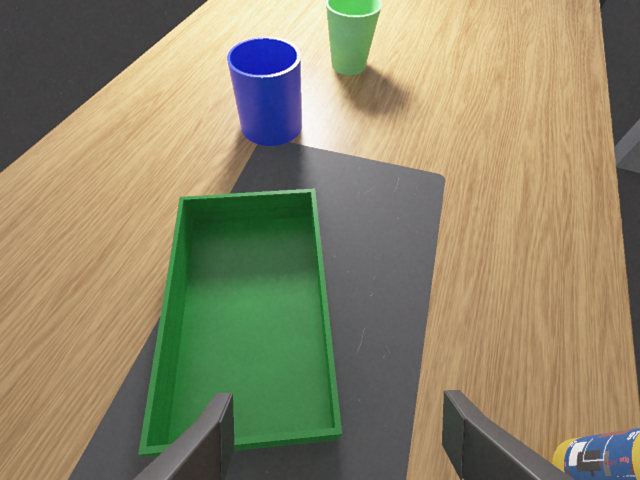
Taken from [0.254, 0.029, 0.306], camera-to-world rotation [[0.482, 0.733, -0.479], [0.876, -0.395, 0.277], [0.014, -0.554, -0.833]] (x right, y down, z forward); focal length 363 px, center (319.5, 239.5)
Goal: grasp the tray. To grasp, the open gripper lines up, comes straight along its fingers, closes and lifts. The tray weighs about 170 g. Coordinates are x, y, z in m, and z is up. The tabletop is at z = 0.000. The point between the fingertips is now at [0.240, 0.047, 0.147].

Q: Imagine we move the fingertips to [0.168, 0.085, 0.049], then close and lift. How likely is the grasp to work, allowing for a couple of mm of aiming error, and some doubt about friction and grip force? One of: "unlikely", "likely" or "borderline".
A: unlikely

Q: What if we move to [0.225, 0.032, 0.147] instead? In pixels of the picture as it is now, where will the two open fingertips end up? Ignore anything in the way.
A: [183, 404] and [389, 401]

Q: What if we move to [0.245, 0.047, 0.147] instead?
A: [238, 432] and [450, 428]
